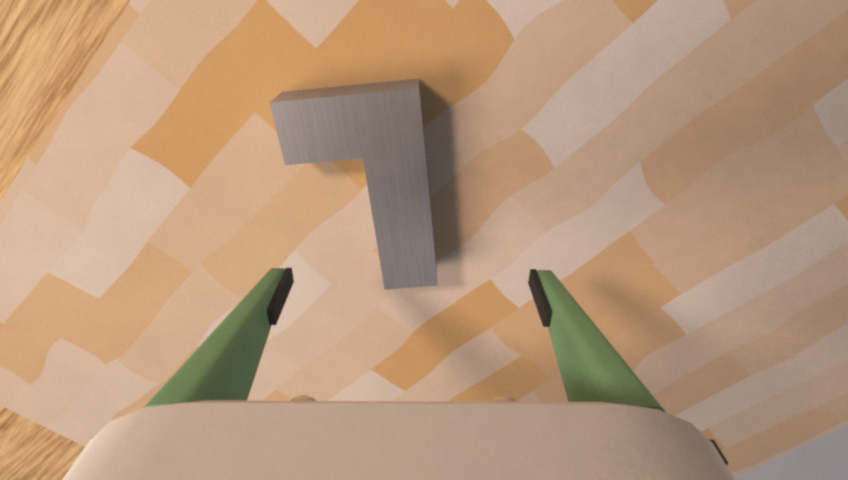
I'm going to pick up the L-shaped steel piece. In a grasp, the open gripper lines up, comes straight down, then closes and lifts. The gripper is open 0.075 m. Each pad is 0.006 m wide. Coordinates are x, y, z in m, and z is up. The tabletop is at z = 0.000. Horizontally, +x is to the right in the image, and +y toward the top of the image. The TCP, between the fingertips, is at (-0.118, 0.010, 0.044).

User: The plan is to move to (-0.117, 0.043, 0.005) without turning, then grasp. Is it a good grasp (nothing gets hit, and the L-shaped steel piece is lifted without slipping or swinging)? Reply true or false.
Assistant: false

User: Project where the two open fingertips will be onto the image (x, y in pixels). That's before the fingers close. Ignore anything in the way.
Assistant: (311, 133) and (521, 136)

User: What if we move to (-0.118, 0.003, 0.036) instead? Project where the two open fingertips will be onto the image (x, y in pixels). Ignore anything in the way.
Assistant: (301, 277) and (521, 279)

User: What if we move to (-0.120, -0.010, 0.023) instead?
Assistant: (308, 287) and (507, 288)

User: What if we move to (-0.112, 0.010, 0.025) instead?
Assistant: (325, 243) and (536, 244)

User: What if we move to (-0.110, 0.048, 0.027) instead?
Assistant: (315, 139) and (557, 141)

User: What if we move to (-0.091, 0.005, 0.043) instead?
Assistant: (379, 282) and (609, 284)

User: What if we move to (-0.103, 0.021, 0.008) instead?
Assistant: (353, 194) and (554, 196)

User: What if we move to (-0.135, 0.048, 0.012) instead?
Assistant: (250, 125) and (473, 128)

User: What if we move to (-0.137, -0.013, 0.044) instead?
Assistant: (248, 329) and (468, 330)
